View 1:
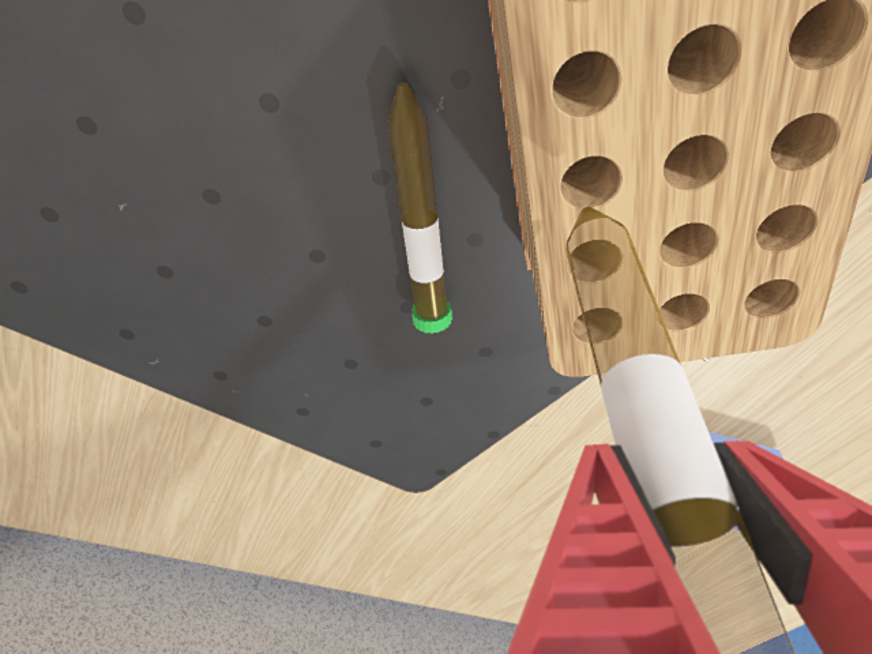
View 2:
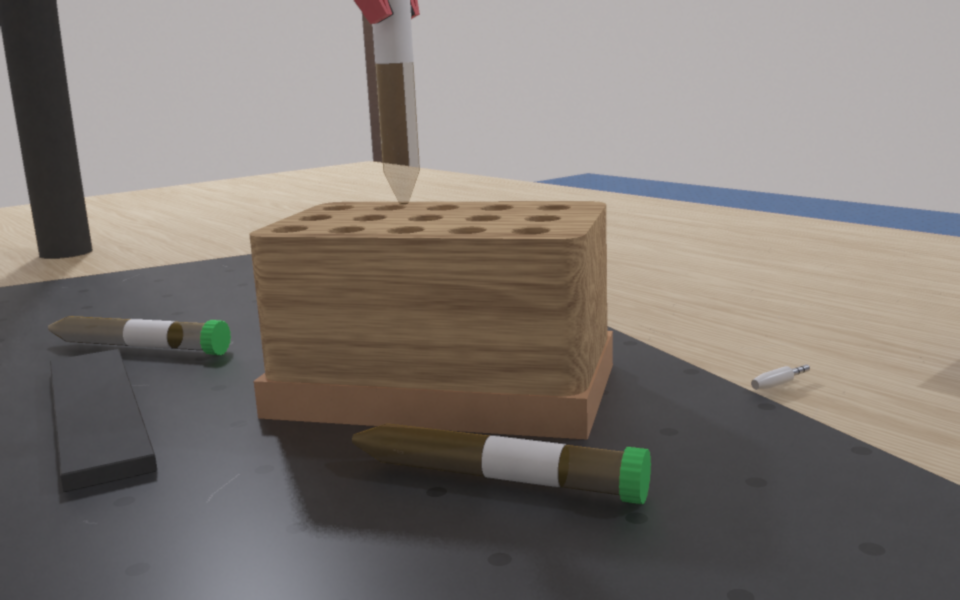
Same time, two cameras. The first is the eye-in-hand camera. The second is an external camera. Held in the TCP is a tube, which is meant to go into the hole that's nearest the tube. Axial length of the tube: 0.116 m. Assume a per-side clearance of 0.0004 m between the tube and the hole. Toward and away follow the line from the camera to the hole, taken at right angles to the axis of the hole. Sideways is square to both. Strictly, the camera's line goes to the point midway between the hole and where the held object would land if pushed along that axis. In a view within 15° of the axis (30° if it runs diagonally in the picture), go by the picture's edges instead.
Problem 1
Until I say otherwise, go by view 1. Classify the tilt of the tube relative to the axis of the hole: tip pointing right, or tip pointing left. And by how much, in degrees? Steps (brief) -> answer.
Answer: Tip at (587, 212)
50 mm back along its center line: (633, 354)
If it were straight, that would be at (635, 353)
The difference has a component of 3.0 px left
At about 5.3 px/mm, that's 3.0 / 5.3 = 0.6 mm
Its rear end leans asin(0.6 / 50) = 1° that way, so its tip points right
=> right, 1°
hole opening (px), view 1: (590, 183)
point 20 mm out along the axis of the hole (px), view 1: (606, 225)
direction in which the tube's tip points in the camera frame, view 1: [0.00, -0.68, 0.73]
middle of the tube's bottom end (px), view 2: (403, 203)
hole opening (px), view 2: (405, 229)
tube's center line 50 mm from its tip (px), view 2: (395, 81)
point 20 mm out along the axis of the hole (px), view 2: (402, 182)
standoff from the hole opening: 11.7 mm
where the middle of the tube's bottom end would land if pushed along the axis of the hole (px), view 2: (405, 231)
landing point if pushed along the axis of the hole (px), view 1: (579, 189)
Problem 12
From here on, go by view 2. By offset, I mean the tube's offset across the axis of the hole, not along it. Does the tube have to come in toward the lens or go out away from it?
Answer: out
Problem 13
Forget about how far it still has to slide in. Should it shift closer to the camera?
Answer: No
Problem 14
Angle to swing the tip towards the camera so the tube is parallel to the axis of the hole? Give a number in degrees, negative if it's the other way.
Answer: 1
